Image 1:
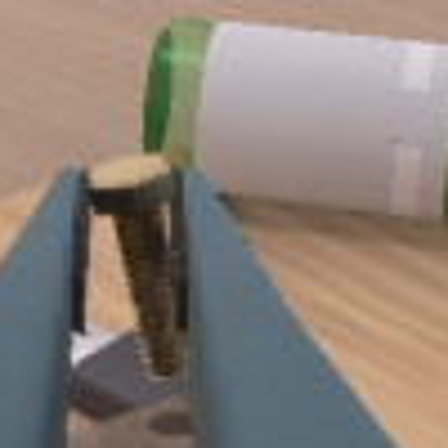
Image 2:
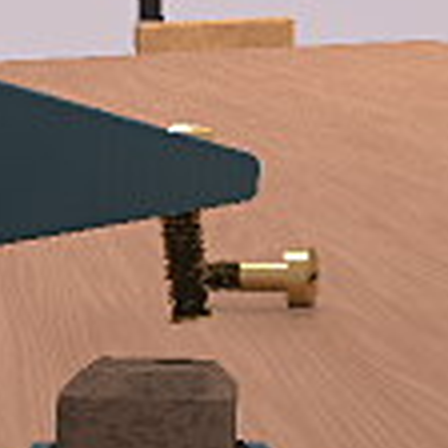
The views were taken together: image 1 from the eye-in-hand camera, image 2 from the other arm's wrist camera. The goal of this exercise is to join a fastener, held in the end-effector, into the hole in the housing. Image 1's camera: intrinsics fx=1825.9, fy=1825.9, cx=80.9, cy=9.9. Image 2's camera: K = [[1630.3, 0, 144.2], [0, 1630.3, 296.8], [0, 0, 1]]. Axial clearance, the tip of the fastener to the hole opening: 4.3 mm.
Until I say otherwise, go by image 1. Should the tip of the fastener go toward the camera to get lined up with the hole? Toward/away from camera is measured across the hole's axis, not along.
yes
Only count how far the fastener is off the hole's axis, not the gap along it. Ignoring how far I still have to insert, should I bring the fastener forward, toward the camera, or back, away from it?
I should bring it forward.
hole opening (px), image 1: [175, 424]
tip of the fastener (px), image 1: [170, 369]
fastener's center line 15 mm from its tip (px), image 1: [139, 224]
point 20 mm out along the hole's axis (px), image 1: [167, 224]
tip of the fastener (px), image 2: [191, 321]
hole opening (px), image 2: [176, 362]
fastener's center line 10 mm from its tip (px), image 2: [181, 229]
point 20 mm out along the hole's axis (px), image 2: [179, 175]
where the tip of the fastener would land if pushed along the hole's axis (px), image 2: [191, 360]
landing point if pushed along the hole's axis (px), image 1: [172, 411]
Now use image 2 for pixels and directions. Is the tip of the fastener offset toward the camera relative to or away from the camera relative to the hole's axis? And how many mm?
2.3 mm away
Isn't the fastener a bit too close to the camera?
No
